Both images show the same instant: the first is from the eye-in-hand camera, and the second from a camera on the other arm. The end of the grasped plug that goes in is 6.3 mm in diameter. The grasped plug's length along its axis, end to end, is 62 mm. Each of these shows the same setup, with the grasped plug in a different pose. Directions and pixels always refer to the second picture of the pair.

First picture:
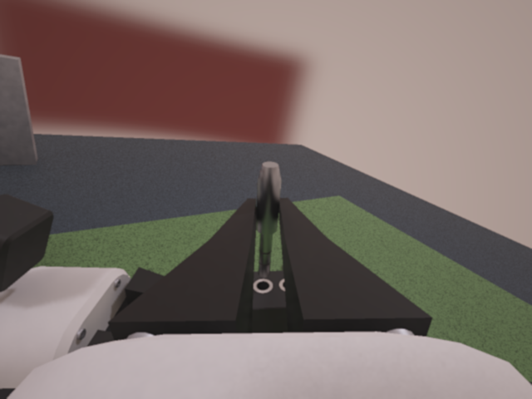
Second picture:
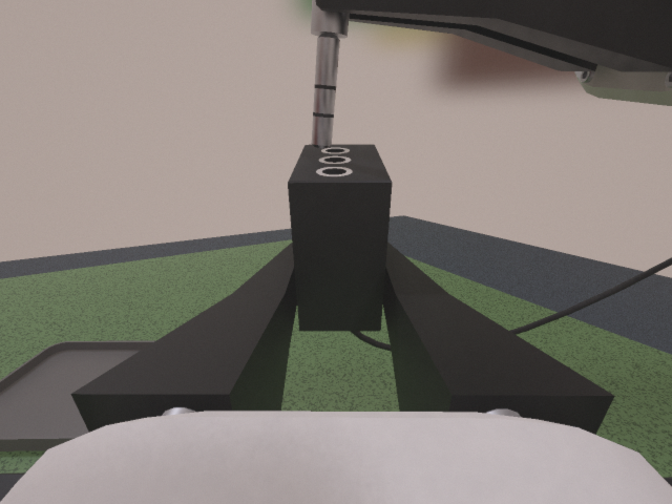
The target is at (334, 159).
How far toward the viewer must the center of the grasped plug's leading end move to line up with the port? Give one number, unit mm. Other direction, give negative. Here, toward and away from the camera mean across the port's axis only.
0.8

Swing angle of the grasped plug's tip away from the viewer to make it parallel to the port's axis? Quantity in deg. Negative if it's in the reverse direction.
3
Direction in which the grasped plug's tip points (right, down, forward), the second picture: [-0.09, 0.90, 0.43]

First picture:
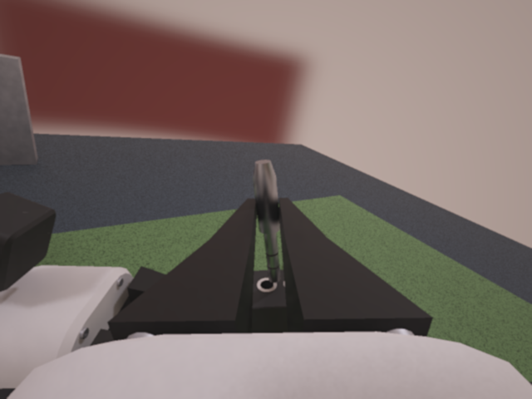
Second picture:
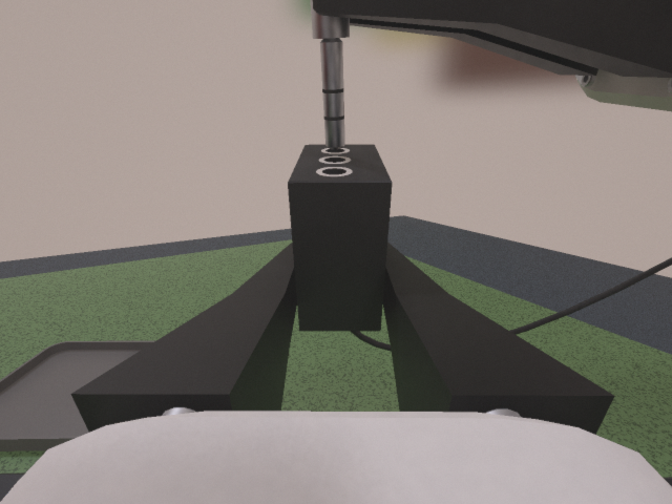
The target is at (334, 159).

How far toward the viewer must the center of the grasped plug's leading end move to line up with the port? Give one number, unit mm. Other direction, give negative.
4.1

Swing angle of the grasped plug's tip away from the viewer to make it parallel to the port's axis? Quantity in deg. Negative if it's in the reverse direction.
-4
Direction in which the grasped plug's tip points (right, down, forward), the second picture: [0.04, 0.83, 0.55]

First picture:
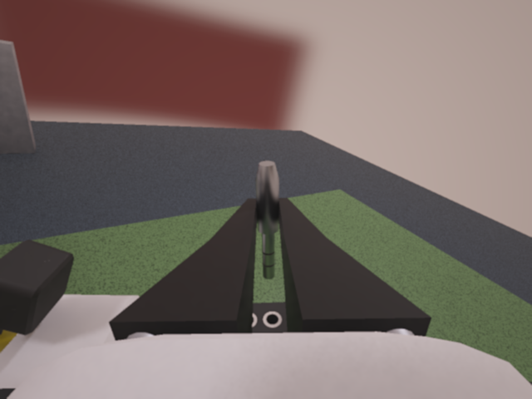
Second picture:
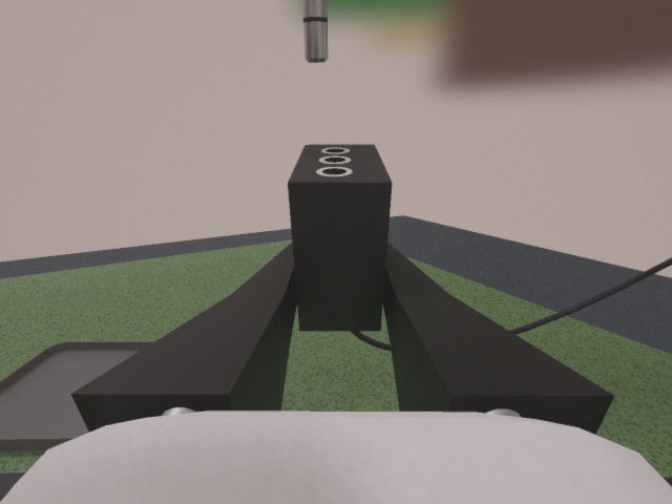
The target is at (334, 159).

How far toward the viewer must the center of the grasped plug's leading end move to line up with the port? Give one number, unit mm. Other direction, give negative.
-1.3

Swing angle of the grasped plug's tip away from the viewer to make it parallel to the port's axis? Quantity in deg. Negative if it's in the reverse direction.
0
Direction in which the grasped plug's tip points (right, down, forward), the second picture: [0.01, 0.87, 0.49]
